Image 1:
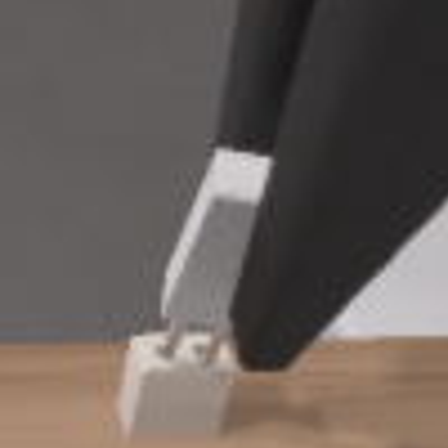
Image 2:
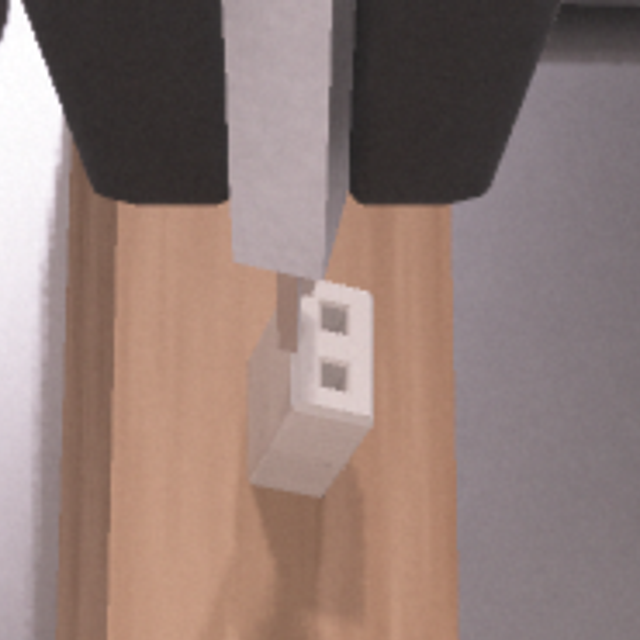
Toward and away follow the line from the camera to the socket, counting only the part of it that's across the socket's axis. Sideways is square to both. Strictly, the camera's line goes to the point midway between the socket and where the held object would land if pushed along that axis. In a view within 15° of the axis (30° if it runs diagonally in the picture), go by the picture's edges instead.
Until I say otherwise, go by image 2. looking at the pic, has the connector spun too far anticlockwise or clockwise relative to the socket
clockwise
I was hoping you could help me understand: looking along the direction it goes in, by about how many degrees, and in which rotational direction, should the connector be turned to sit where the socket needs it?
14° counterclockwise
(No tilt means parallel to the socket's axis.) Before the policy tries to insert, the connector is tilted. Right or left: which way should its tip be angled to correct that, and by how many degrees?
Left, 18 degrees
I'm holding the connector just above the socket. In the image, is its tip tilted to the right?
Yes
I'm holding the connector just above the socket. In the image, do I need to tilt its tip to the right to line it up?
No
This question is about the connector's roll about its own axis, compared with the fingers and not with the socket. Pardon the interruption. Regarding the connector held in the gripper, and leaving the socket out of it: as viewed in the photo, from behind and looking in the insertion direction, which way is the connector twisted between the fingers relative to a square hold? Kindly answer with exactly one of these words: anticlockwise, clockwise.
clockwise
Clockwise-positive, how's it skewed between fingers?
+14°
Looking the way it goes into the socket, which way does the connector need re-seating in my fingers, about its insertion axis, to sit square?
Counterclockwise
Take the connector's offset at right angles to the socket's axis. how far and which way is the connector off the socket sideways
2.6 mm left
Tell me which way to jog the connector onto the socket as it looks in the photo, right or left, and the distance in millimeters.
Right, 2.6 millimeters
